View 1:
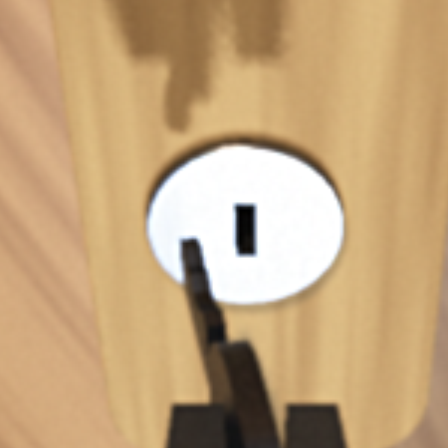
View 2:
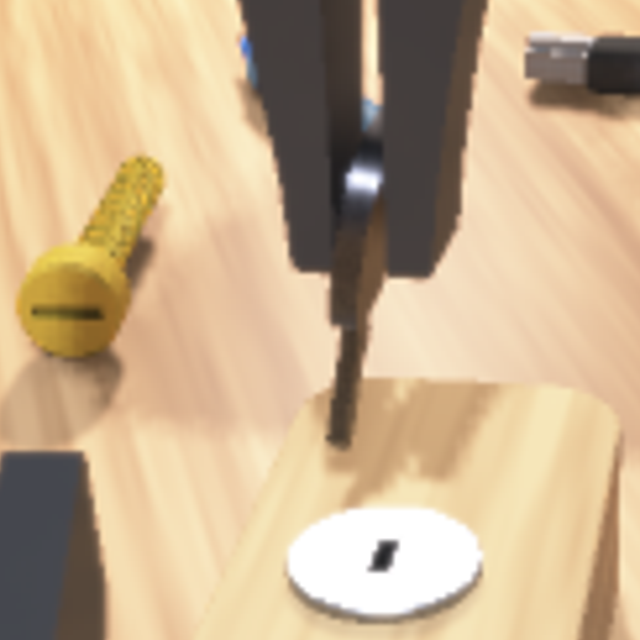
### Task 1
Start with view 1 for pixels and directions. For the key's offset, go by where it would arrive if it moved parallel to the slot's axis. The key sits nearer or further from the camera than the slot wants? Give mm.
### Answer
Nearer, 7 mm.
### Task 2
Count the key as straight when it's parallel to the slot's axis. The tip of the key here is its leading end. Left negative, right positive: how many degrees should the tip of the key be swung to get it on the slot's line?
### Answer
11°
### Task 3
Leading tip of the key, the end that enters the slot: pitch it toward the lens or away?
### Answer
Away
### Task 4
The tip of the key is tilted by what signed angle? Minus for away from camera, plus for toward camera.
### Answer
+5°
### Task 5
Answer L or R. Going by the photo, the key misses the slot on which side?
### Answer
L
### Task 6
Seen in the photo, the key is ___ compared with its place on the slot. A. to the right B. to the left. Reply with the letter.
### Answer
B
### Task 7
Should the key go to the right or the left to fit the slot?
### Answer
It should go to the right.
